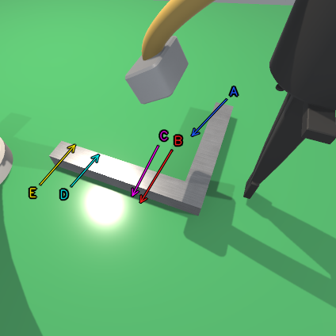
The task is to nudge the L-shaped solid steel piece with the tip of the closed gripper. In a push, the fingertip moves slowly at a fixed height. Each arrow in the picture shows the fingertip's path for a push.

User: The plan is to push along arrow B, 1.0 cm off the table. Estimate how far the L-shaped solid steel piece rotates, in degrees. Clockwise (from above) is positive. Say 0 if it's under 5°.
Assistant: 0
